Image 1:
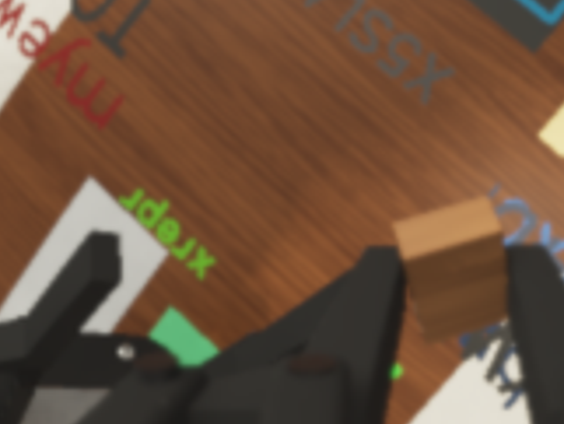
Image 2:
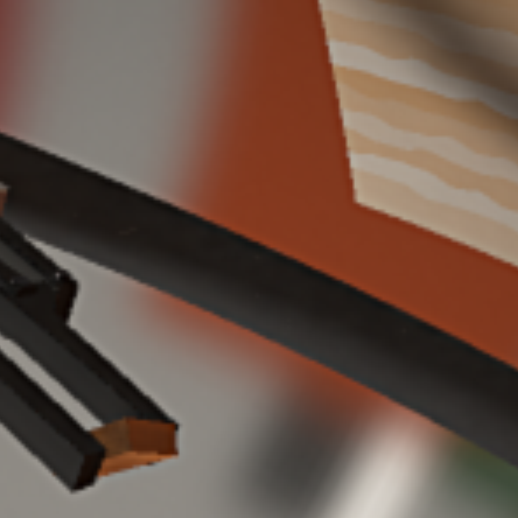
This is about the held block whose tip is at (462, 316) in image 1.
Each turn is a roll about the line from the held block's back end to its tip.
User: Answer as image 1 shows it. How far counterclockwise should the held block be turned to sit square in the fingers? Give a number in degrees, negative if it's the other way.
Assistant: -16

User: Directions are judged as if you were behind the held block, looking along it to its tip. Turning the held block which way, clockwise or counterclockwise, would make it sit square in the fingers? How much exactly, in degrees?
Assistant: Clockwise, 16 degrees

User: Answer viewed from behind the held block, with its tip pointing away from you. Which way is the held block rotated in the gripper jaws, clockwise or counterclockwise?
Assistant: Counterclockwise

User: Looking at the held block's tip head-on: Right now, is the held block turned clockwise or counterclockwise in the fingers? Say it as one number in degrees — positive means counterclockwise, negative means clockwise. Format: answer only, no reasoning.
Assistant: -16
